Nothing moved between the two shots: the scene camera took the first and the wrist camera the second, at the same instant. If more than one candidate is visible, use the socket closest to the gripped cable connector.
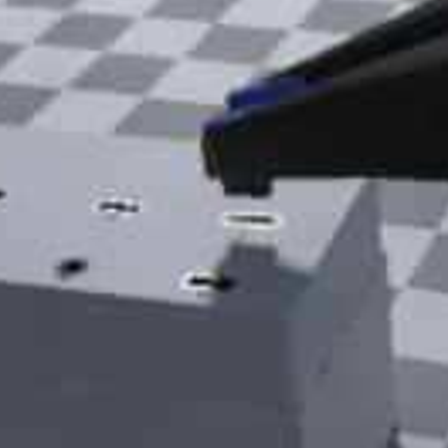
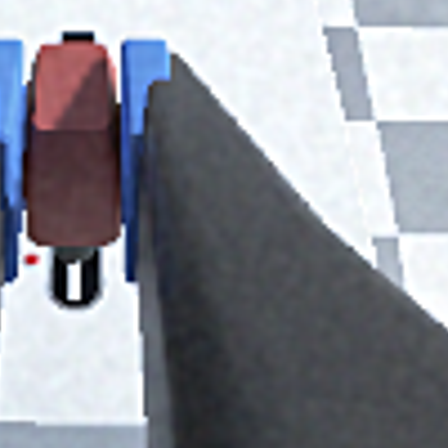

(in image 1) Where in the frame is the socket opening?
(251, 220)
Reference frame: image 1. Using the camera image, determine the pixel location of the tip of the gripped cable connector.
(248, 192)
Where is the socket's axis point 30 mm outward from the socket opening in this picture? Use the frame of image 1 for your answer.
(240, 124)
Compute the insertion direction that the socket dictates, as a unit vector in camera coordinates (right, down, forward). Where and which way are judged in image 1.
[0.09, 0.83, 0.55]
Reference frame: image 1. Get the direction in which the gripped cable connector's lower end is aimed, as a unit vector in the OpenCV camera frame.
[0.13, 0.83, 0.55]
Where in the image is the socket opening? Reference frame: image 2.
(75, 260)
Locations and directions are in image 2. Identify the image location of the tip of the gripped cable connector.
(74, 220)
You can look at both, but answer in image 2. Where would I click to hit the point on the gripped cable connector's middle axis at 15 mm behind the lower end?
(73, 138)
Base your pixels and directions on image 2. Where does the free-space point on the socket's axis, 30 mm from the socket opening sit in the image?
(74, 106)
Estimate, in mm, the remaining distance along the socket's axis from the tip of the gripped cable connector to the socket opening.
8.9 mm
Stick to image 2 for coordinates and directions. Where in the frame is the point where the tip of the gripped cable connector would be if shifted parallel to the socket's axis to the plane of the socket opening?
(74, 260)
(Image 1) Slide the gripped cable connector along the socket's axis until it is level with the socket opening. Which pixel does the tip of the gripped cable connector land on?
(251, 220)
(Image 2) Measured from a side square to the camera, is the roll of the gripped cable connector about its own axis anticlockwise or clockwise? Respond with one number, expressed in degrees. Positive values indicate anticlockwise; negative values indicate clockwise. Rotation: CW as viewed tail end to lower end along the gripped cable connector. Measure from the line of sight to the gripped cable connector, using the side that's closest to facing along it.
-1
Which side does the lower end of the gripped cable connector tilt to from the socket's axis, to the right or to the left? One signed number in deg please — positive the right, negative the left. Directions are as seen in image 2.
0
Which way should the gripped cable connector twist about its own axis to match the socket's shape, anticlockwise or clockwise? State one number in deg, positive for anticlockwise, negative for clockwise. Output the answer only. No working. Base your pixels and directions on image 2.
0
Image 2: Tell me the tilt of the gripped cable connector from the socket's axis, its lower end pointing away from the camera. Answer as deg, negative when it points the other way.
-2
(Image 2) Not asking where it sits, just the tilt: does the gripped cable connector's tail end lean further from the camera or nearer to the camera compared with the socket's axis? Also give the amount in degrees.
2 deg further
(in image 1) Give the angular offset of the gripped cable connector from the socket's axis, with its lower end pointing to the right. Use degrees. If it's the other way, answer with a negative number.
2
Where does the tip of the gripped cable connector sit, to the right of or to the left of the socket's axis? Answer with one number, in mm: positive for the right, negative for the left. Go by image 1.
0.0
